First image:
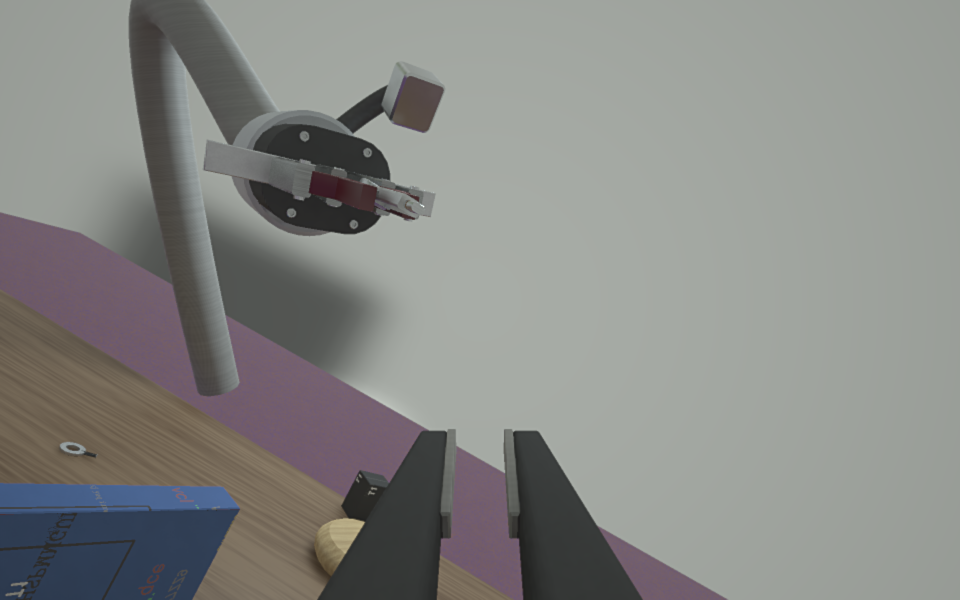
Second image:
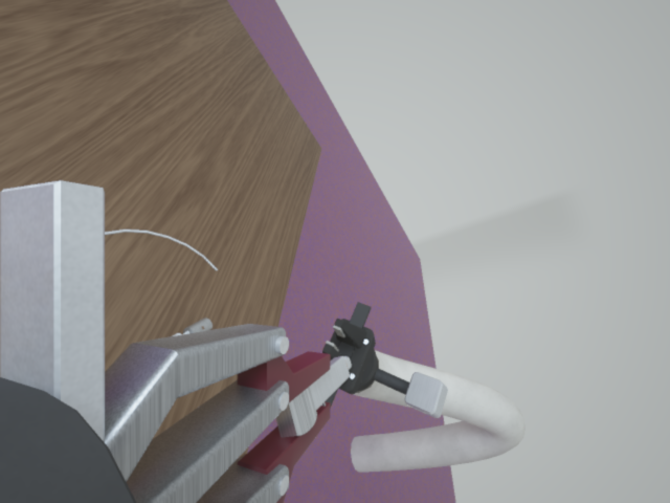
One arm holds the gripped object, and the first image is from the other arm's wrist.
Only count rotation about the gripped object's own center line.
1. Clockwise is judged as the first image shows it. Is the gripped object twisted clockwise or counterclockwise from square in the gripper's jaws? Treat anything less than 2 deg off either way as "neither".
clockwise
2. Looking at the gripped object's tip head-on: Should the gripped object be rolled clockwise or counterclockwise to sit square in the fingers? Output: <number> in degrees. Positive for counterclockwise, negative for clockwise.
18.2
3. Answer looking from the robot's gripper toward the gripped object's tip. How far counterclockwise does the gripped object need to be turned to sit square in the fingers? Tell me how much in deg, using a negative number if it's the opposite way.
-18.2
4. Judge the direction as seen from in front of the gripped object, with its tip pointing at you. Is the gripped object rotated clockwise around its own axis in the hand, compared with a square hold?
yes
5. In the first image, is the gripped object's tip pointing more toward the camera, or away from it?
toward
